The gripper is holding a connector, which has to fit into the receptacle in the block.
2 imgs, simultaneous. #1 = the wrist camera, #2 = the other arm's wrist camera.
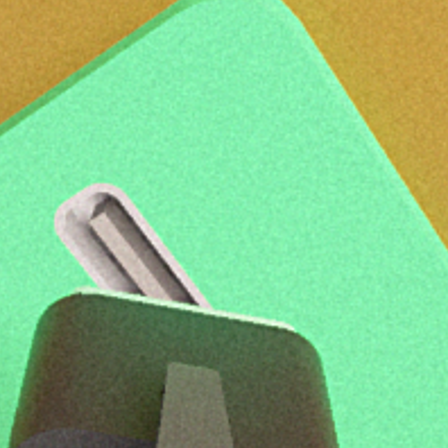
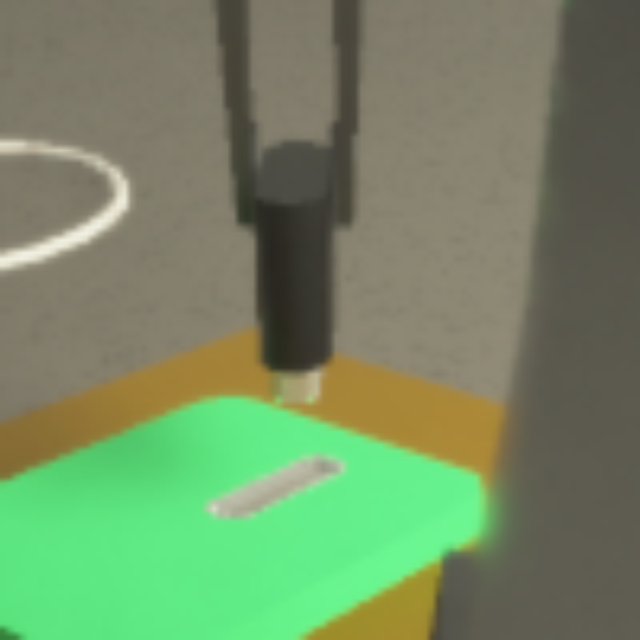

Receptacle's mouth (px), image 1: (145, 283)
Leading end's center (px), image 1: (180, 335)
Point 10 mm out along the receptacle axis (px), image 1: (136, 319)
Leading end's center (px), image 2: (300, 369)
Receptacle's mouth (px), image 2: (277, 486)
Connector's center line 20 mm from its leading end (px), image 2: (297, 263)
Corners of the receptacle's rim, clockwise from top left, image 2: (206, 507), (315, 456), (345, 466), (236, 519)
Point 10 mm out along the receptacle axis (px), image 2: (272, 436)
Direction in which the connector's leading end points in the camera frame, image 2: [-0.07, 0.91, 0.41]
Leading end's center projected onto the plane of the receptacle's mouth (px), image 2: (312, 497)
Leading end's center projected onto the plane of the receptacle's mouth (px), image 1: (197, 245)
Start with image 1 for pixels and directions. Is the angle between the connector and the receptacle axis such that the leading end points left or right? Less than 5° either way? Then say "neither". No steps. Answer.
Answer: neither
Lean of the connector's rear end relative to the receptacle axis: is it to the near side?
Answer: Yes
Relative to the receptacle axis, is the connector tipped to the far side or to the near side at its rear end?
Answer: Near side
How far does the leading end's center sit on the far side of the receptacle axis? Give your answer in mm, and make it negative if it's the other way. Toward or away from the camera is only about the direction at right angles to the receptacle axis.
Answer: -6.7
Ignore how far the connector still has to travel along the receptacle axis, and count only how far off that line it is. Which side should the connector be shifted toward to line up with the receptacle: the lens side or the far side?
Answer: the far side
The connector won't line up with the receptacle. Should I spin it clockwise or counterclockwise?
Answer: Spin it 44° clockwise.
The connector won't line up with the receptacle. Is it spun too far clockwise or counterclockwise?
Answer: It's spun 44° too far counterclockwise.
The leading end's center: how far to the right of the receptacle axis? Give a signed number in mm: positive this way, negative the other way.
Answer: 5.2
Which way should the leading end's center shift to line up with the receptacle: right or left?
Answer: Left
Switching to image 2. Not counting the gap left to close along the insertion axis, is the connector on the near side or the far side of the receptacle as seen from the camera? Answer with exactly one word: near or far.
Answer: near
